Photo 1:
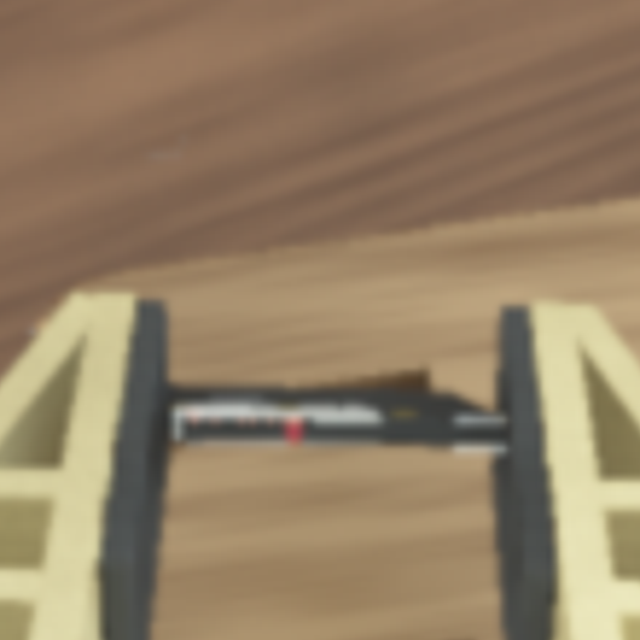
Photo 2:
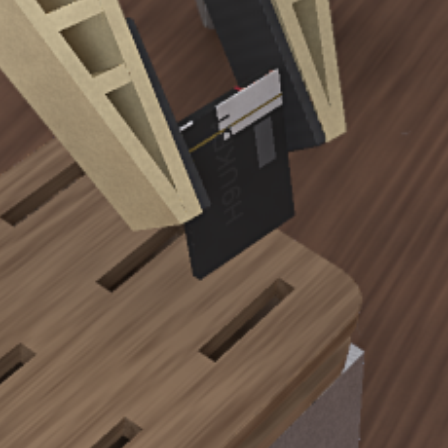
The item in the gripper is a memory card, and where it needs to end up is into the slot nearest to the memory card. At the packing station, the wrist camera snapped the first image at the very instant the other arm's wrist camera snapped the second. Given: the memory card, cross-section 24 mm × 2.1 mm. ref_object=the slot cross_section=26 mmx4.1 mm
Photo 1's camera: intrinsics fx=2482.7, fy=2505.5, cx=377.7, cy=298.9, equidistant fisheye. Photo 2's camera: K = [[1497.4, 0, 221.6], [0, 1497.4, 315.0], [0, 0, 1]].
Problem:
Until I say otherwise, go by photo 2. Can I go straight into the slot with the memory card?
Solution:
Not yet. Swing the memory card's rear end 15° right and 6° towards the camera, pivoting on its leading end. Turn it 10° counterclockwise, as seen from its rear end. Move the memory card 3 mm right. Then guide it straight in.
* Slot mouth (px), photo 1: (292, 409)
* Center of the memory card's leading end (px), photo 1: (308, 399)
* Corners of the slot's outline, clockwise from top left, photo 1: (148, 407), (429, 366), (436, 411), (154, 451)
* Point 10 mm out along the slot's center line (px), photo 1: (291, 387)
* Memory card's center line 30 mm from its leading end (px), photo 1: (340, 428)
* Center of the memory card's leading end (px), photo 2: (245, 246)
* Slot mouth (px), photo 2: (247, 318)
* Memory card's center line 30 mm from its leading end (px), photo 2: (225, 107)
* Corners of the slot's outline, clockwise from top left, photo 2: (197, 350), (278, 277), (295, 288), (214, 362)
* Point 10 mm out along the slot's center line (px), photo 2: (254, 283)
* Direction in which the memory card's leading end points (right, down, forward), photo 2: [0.12, 0.75, 0.65]
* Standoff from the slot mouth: 19 mm
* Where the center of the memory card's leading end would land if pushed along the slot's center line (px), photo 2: (232, 314)
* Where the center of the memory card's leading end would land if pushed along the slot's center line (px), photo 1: (309, 439)
